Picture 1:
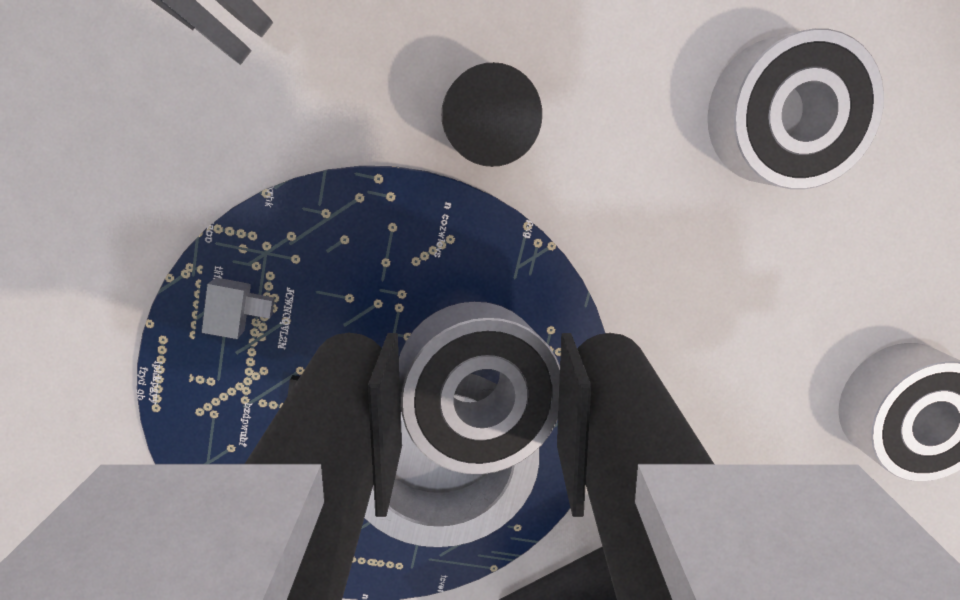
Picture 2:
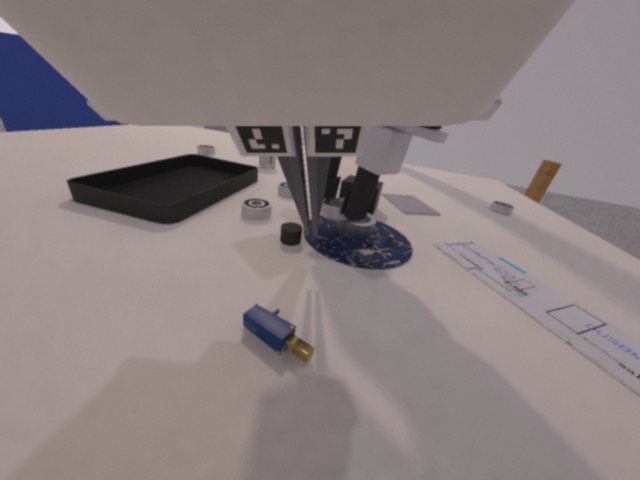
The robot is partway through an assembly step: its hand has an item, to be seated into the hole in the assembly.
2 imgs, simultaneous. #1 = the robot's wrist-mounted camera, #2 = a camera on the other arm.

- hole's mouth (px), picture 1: (441, 462)
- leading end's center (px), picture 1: (471, 375)
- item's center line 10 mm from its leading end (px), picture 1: (482, 394)
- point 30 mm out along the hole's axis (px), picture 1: (444, 561)
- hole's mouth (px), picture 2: (355, 216)
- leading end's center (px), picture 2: (337, 214)
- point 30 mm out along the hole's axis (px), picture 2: (362, 186)
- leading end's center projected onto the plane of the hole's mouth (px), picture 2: (336, 217)
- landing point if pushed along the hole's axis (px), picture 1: (471, 370)
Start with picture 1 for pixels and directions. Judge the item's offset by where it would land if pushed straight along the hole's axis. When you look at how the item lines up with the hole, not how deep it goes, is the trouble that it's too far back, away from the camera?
No
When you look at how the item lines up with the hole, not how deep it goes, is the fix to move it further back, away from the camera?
Yes
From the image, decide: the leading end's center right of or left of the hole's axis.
right
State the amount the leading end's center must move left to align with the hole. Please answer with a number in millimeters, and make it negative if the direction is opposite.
7.4
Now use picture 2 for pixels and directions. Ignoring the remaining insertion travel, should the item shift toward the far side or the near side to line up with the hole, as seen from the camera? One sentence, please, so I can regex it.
It should shift toward the far side.
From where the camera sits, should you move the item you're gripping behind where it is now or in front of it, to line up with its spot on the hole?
Behind
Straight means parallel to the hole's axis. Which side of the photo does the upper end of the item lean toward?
The left.
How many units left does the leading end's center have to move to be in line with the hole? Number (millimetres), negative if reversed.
-17.2
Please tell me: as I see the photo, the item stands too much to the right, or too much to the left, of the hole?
Too much to the left
